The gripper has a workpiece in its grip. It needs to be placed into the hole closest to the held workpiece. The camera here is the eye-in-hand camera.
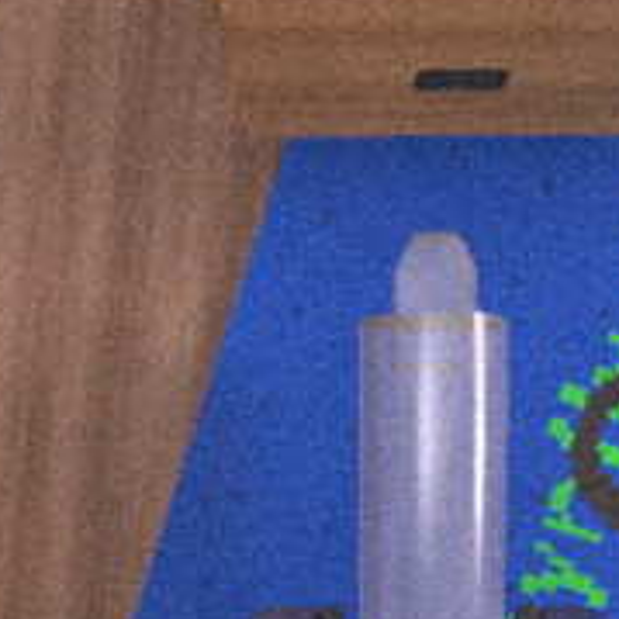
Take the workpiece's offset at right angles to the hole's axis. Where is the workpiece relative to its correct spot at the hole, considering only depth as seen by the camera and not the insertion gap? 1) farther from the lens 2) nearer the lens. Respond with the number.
2
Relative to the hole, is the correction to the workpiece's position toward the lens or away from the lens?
Away from the lens
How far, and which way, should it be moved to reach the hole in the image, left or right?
1.7 mm right
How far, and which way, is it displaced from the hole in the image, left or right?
1.7 mm left
